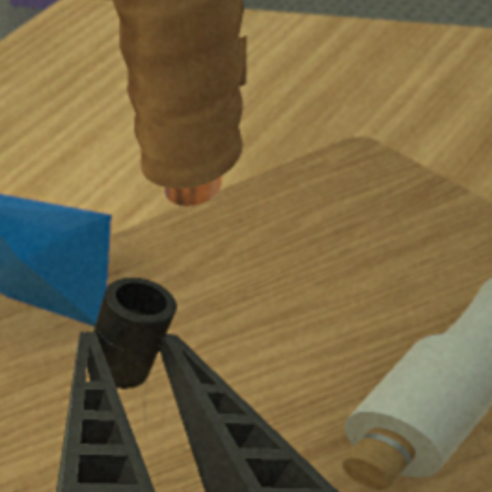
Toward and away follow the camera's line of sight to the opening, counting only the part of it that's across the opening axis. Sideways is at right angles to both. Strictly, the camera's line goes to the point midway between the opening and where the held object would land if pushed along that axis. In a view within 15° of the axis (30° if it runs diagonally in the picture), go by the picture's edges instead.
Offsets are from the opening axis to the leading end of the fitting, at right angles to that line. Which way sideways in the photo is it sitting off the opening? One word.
right
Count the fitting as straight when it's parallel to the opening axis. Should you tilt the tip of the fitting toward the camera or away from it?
toward
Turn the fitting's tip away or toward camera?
toward
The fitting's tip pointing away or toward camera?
away
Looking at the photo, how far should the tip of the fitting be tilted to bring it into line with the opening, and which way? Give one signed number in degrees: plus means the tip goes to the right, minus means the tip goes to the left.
-18°
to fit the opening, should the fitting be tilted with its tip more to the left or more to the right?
left
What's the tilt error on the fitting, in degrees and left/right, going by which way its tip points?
18° right
